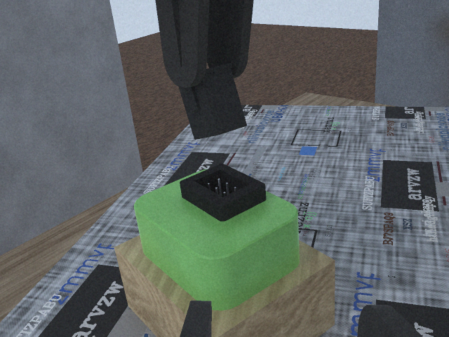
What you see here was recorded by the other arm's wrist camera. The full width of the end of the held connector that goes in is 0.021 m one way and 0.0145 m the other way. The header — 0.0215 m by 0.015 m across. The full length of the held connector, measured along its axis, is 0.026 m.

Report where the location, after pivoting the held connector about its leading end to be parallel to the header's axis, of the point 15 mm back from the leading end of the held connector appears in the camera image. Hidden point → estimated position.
[216, 99]
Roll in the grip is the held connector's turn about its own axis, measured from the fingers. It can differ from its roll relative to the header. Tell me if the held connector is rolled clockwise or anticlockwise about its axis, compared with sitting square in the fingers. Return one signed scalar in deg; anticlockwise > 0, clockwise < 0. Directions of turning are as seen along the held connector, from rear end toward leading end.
-7
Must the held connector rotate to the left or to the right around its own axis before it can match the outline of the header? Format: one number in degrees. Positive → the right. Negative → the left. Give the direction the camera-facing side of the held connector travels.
3
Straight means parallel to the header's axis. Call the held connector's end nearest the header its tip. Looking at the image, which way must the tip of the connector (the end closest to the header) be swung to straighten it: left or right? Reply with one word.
left
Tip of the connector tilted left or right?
Right
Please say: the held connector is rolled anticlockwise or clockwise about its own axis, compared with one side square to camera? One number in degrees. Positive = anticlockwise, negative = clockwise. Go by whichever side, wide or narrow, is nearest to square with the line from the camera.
30
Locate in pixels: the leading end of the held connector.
[220, 133]
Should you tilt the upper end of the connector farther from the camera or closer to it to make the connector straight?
closer
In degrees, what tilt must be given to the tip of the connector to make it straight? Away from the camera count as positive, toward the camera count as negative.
+19°
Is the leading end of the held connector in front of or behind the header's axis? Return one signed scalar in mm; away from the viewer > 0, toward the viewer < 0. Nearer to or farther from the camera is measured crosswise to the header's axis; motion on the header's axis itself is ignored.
-2.6
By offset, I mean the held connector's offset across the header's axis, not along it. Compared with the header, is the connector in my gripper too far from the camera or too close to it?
It's too close to the camera.
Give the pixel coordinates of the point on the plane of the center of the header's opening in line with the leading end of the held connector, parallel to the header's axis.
[225, 184]
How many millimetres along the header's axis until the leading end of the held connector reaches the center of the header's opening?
25.0 mm
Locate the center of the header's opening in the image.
[221, 182]
